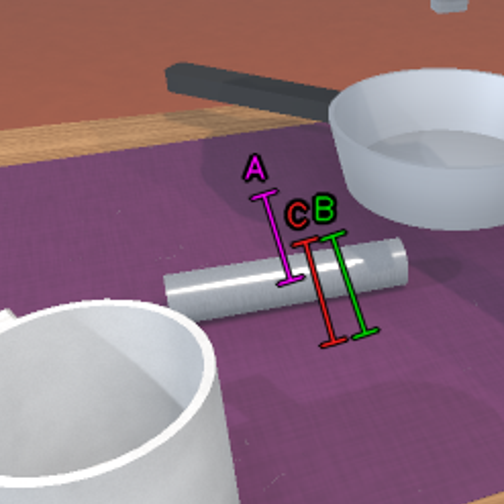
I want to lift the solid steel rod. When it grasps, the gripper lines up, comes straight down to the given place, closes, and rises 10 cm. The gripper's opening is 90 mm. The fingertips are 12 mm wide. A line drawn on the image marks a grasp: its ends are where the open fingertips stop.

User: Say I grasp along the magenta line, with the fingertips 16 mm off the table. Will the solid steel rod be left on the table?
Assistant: Yes
